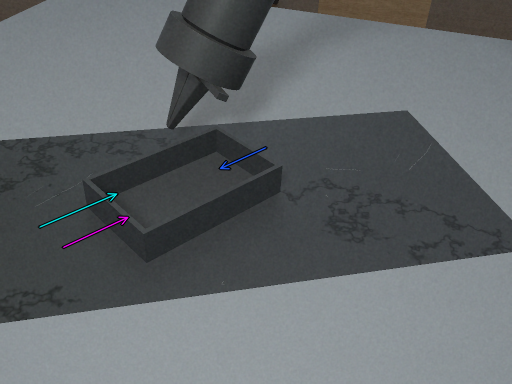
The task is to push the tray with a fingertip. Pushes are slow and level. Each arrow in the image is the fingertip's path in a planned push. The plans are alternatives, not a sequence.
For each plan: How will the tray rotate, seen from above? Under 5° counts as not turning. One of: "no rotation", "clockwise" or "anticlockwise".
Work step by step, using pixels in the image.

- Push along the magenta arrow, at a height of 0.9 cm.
Center of mass: [186, 190]
Path: [63, 247] to [127, 217]
The line of the push goes through the center of mass.
That leaves almost no lever to turn it.
Answer: no rotation

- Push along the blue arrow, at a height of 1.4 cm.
Center of mass: [186, 190]
Path: [265, 147] to [220, 168]
Looking along the push, its line passes 0.1 cm right of the center of mass.
That leaves almost no lever to turn it.
Answer: no rotation
